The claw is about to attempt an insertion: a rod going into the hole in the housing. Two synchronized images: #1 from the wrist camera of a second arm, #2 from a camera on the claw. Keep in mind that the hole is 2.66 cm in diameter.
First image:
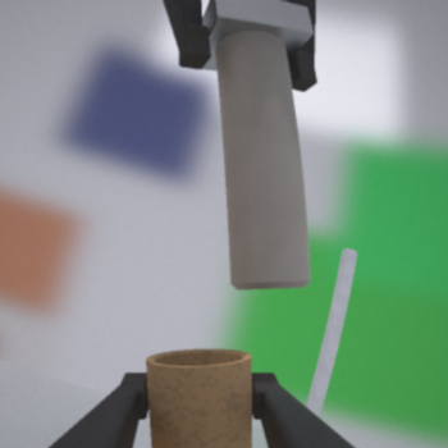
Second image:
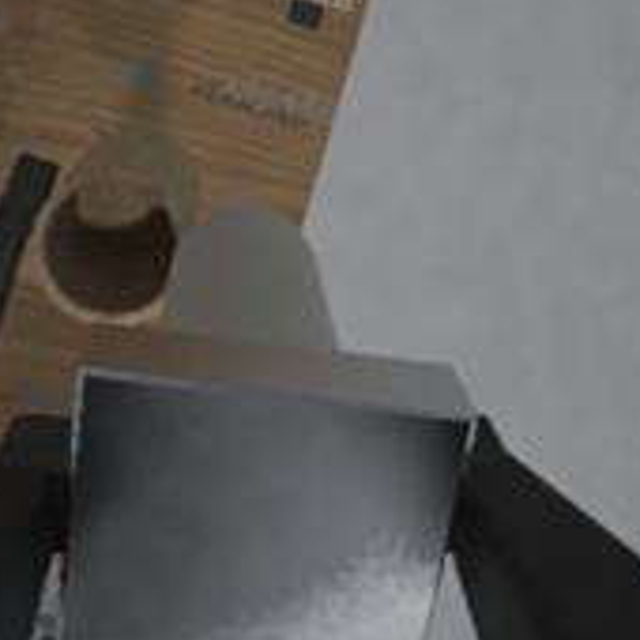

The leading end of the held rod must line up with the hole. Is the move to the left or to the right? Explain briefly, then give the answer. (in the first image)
Tip at (270, 288), hole at (198, 356)
Gap along the axis ≈ 19.3 mm
Pushed straight in, it lands at (272, 348)
Its miss has a component of 74.1 px to the right
Scale that way ≈ 3.21 px/mm
Offset = 74.1 / 3.21 = 23.1 mm
Answer: Left
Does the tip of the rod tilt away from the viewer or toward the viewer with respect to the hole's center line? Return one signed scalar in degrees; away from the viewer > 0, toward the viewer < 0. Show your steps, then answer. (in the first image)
Tip at (270, 288)
50 mm back along its center line: (261, 141)
If it were straight, that would be at (261, 141)
The difference has a component of 0.0 px away from the viewer
At about 1.1 px/mm, that's 0.0 / 1.1 = 0.0 mm
Its tail end leans asin(0.0 / 50) = 0° that way
Answer: 0
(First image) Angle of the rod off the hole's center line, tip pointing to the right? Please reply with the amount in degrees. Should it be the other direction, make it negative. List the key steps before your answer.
Tip at (270, 288)
50 mm back along its center line: (261, 141)
If it were straight, that would be at (261, 141)
The difference has a component of 0.0 px to the left
At about 2.93 px/mm, that's 0.0 / 2.93 = 0.0 mm
Its tail end leans asin(0.0 / 50) = 0° that way
Answer: 0
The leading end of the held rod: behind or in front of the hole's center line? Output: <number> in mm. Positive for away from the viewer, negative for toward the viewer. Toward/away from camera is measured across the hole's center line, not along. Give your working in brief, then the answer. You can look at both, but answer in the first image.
The first image: tip at (270, 288), hole at (198, 356)
The second image: tip at (244, 276), hole at (110, 250)
Let g be the gap along the axis, d the offset away from the first image's camera, and s the offset to the right in the first image
s ≈ 23.1 mm
In the first image it looks 20.6 mm out along the axis: 0.99 g + 0.17 d - 0.02 s = 20.6
In the second image it looks -5.5 mm out along the axis: 0.26 g - 0.96 d + 0.03 s = -5.5
Solving: g = 19.3 mm, d = 11.7 mm
Answer: 11.7
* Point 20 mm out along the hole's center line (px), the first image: (195, 289)
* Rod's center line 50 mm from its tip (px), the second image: (247, 373)
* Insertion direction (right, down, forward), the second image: [-0.01, -0.22, 0.98]
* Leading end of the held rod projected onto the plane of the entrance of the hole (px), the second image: (243, 249)
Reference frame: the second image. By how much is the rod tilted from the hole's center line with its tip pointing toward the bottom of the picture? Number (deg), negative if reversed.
0
